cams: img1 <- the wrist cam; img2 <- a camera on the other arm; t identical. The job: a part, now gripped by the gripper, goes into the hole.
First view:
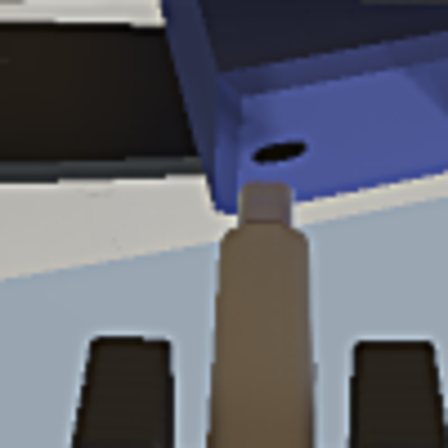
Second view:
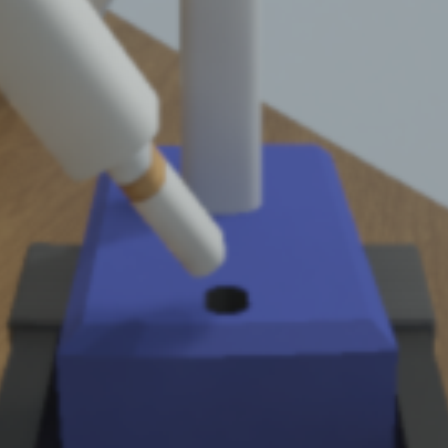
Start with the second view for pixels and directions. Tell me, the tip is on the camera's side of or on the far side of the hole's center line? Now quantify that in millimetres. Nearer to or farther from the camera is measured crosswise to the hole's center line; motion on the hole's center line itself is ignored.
3.5 mm to the camera's side

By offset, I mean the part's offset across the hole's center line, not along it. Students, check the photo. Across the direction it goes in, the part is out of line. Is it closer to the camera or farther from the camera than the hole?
Closer

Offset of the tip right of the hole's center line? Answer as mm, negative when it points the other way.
-1.8

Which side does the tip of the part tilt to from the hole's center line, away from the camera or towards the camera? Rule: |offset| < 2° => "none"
Away
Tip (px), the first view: (265, 194)
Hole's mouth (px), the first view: (280, 152)
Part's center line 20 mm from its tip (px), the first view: (264, 283)
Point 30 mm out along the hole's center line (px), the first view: (348, 373)
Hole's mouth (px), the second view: (226, 299)
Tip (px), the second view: (206, 254)
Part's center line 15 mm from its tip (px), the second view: (115, 139)
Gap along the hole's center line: 6.3 mm
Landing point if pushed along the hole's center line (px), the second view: (207, 315)
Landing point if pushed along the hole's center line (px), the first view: (252, 149)
